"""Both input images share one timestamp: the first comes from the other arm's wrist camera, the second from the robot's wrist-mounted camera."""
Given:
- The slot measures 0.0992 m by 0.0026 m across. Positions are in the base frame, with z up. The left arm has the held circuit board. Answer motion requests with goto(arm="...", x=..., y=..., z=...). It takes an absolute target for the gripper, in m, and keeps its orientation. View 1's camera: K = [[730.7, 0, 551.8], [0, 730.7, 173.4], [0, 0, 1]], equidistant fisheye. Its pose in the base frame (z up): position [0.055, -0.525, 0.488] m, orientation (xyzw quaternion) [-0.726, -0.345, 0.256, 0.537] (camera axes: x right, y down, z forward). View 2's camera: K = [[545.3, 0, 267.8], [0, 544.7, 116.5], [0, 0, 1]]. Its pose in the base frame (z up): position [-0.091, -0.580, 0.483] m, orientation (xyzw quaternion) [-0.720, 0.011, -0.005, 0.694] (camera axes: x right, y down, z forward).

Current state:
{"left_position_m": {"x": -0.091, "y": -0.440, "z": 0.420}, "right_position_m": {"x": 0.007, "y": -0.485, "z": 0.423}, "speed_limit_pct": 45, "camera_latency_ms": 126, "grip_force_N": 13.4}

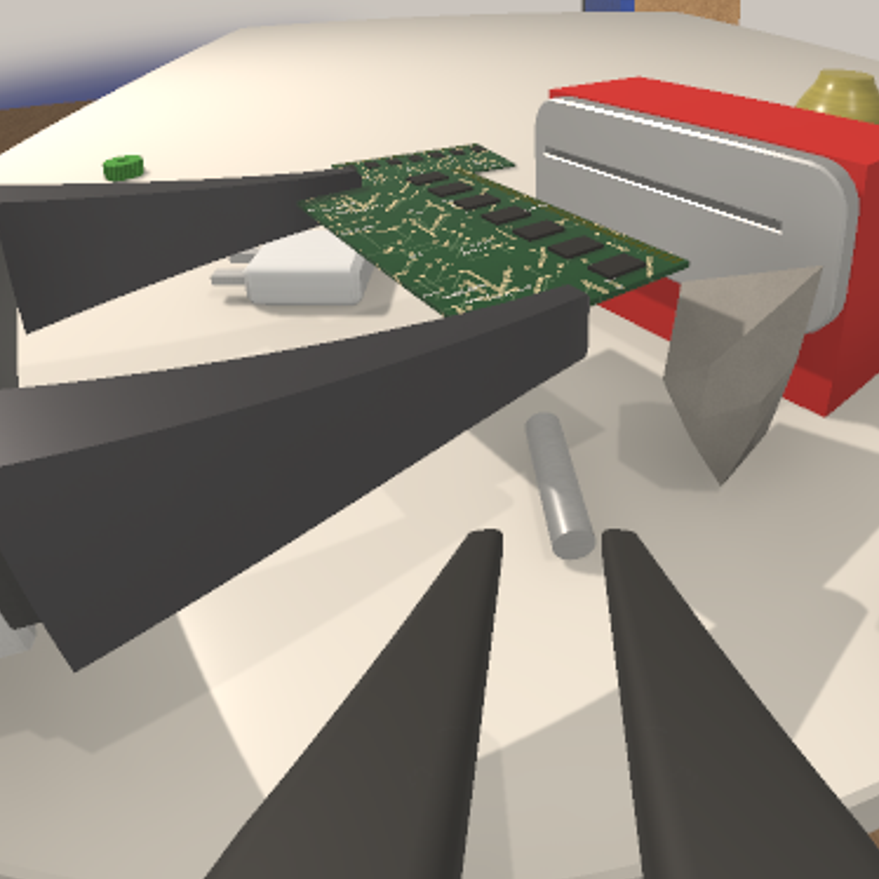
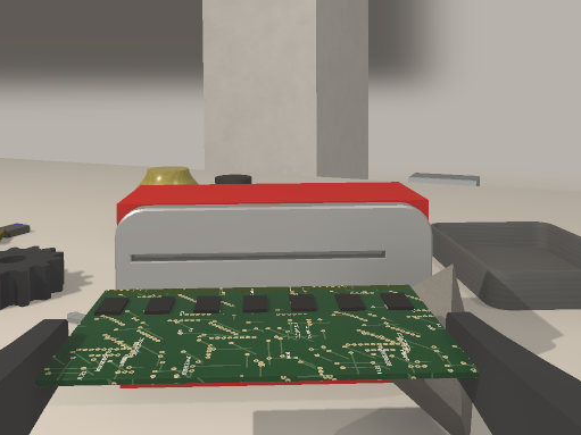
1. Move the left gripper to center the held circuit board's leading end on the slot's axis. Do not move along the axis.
goto(arm="left", x=-0.091, y=-0.440, z=0.420)
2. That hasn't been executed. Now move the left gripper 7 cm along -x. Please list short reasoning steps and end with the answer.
Now at {"x": -0.091, "y": -0.440, "z": 0.420}
Move by {"x": -0.070, "y": 0.000, "z": 0.000}
x: -0.091 - 0.070 = -0.161
y: -0.440 + 0.000 = -0.440
z: 0.420 + 0.000 = 0.420
Final answer: goto(arm="left", x=-0.161, y=-0.440, z=0.420)
